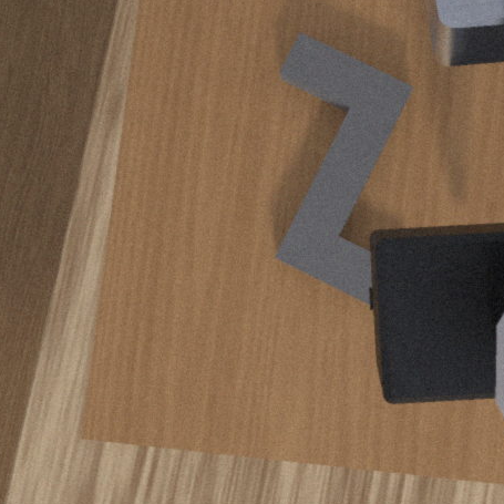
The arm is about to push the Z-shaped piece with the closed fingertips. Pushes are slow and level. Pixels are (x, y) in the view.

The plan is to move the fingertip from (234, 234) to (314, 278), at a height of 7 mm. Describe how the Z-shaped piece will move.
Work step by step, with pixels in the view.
In the view, it goes mostly right.
The center of mass is at (344, 173).
The push's line passes below the center of mass.
Pushing right, below the center of mass, turns it counterclockwise.
Answer: It slides, and turns counterclockwise by about 15° (seen from above).
